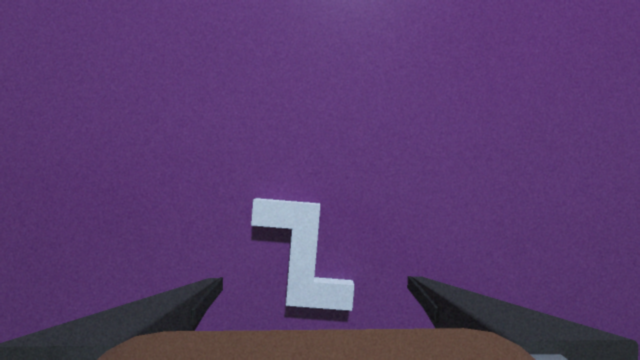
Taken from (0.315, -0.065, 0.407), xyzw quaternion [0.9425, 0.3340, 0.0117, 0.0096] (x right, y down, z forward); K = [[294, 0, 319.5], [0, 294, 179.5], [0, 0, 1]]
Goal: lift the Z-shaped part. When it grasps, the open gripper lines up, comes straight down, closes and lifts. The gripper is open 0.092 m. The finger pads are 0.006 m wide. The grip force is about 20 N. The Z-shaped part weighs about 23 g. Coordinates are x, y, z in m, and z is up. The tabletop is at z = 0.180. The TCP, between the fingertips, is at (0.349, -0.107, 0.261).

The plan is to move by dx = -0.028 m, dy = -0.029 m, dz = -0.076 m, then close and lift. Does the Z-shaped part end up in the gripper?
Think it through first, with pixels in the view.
Open fingertips: (201, 251) and (322, 251)
Their height above the table: 0.004 m
Way in: clear.
The fingers overlap it by 0.006 m from their tips.
Width at the pads: 0.018 m
Once gripped, the pads press on it head-on.
Weight: about 23 g
Center of mass: (303, 253), 0.002 m horizontally from the middle of where it's gripped
The pads can hold that.
Answer: Yes.
